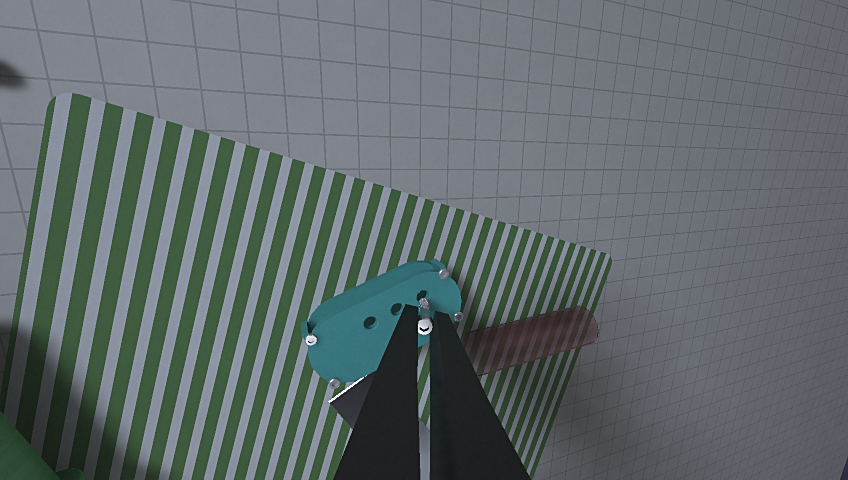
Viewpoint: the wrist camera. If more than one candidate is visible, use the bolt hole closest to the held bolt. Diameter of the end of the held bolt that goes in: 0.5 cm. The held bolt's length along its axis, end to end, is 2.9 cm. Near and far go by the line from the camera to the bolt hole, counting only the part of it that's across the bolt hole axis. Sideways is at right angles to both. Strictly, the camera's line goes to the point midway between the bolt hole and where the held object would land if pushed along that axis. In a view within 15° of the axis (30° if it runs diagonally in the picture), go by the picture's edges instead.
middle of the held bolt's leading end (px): (424, 302)
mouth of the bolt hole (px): (423, 296)
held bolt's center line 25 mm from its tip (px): (424, 322)
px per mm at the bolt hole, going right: 2.0
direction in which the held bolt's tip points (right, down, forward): [0.00, -0.18, 0.98]
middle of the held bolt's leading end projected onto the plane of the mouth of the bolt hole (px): (421, 299)
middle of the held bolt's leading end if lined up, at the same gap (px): (425, 299)

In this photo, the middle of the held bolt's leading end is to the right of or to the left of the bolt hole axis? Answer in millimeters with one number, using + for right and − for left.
-1.6

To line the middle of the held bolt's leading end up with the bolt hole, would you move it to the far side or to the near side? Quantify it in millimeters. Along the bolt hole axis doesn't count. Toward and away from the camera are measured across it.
near side, 0.6 mm

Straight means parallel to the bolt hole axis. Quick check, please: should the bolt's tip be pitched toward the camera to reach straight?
Yes

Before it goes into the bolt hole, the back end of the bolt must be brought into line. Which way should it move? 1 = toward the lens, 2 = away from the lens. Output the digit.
2

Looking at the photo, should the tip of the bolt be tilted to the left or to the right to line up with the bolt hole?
To the left.
